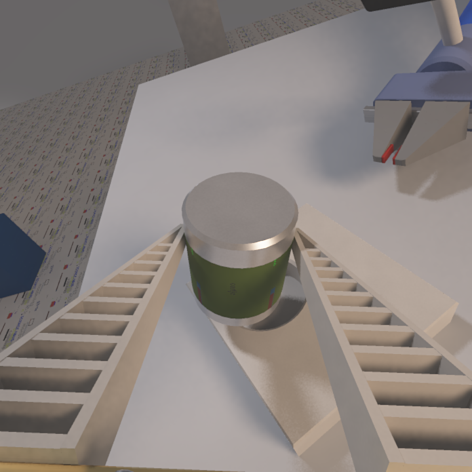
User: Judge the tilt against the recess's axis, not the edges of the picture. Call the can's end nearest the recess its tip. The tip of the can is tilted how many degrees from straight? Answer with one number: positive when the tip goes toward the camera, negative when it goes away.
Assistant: -5°

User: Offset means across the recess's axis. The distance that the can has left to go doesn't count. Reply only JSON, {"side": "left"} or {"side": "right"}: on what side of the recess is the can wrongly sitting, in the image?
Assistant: {"side": "left"}

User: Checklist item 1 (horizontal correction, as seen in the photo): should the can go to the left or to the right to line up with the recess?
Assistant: Right

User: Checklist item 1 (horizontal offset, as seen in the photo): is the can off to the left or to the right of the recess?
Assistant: Left

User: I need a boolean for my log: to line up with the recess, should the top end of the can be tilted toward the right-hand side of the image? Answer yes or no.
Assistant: no

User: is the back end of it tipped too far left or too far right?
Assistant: right

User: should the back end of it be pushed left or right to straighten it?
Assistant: left

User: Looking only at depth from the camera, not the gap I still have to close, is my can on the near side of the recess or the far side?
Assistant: It's on the near side.

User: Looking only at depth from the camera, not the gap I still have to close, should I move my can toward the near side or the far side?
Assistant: Toward the far side.
